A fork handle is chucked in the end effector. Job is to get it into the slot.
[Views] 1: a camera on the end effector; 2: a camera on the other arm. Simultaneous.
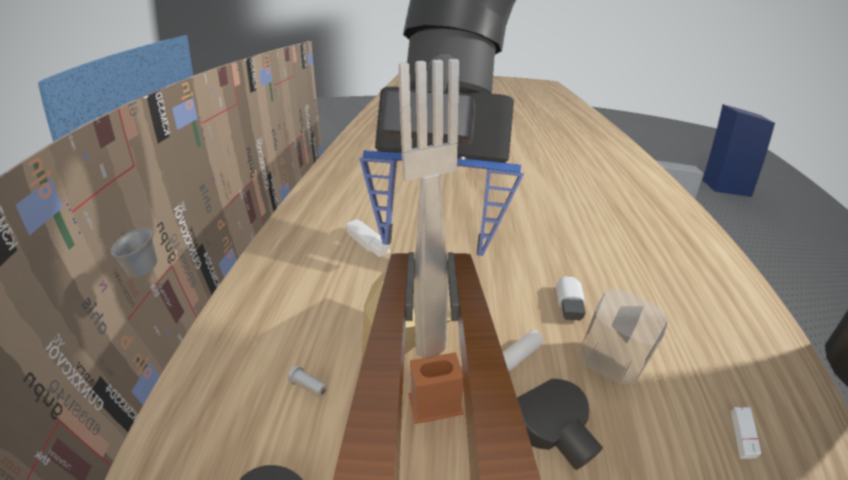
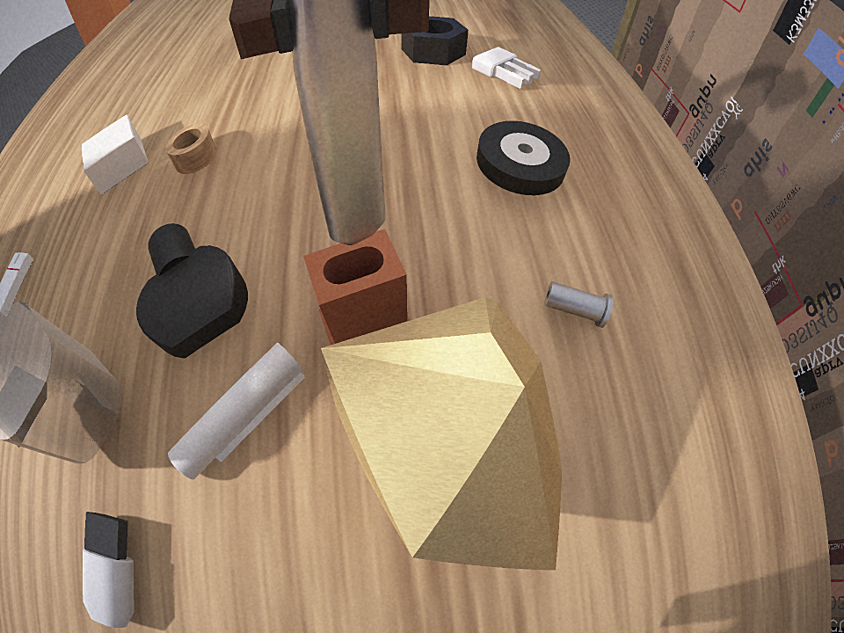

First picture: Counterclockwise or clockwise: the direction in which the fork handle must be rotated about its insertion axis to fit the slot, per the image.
clockwise

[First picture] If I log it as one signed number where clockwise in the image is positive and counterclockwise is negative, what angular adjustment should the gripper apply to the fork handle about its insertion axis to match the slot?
10.9°

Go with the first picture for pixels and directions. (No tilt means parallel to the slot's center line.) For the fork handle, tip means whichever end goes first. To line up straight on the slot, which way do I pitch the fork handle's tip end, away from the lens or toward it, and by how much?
Toward the lens, 2.3°

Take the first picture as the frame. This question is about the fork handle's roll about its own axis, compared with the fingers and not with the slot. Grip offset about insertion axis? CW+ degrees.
-22.9°

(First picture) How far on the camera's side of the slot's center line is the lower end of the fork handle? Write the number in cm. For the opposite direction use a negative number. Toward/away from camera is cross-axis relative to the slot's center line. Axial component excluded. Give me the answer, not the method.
0.02

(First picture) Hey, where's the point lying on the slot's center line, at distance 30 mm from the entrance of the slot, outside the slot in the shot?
[437, 331]

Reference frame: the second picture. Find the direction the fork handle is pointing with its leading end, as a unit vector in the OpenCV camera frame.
[-0.02, 0.48, 0.87]

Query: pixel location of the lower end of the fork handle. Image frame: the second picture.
[358, 234]

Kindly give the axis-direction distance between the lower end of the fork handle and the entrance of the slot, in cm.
1.30

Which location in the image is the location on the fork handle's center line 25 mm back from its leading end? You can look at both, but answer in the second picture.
[348, 159]

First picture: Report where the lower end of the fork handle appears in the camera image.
[431, 353]

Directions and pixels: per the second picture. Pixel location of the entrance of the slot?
[353, 264]

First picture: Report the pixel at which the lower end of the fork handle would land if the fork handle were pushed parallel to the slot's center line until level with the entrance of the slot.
[431, 368]

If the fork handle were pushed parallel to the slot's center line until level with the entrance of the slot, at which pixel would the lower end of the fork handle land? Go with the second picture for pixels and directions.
[363, 262]

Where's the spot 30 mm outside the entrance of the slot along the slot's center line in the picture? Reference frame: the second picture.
[338, 191]

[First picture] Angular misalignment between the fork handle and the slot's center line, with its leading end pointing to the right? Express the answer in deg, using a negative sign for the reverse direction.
0.4

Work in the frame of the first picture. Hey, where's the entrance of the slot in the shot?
[436, 368]
